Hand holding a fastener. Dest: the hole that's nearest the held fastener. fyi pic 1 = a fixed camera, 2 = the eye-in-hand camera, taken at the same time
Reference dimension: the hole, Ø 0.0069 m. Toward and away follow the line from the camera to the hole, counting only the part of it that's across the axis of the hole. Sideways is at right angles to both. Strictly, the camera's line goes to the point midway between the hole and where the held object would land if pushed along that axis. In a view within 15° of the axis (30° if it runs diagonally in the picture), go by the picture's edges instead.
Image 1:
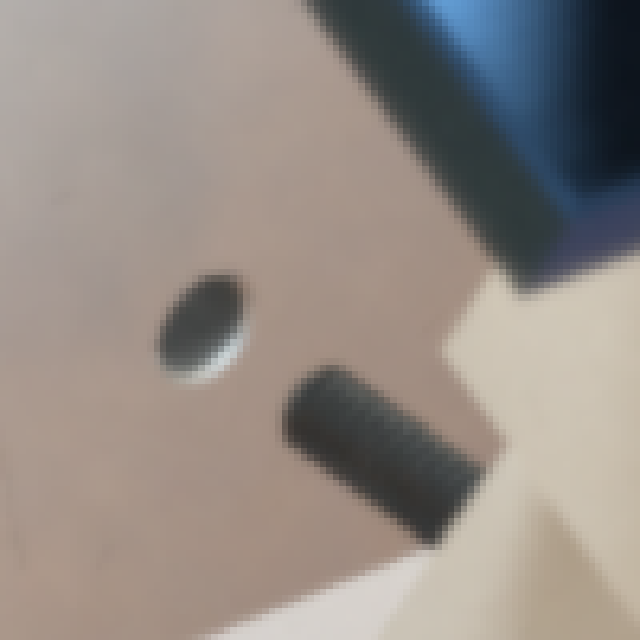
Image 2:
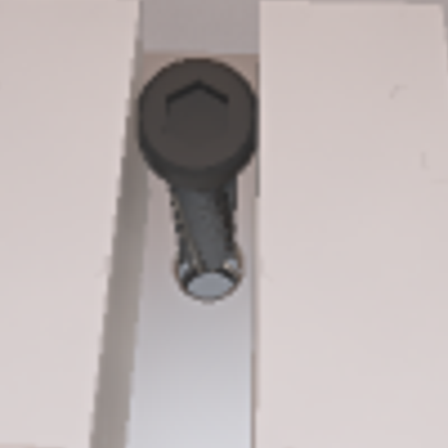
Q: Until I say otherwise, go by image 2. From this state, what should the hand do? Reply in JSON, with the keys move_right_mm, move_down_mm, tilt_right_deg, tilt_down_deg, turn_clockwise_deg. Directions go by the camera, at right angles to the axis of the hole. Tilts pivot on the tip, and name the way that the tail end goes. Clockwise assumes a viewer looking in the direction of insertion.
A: {"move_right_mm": 0.0, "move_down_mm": 0.0, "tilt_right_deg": 0, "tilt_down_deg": 0, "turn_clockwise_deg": 0}
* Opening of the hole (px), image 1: (206, 328)
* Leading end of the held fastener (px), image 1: (314, 405)
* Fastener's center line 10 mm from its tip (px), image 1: (422, 482)
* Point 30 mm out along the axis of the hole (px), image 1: (529, 561)
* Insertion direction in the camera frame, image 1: [-0.60, -0.47, 0.65]
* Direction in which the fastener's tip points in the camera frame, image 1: [-0.60, -0.47, 0.65]
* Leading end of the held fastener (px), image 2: (207, 243)
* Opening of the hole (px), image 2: (208, 265)
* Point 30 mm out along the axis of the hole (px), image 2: (203, 193)
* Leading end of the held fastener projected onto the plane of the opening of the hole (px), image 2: (208, 265)
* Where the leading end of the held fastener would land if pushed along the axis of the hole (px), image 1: (206, 327)
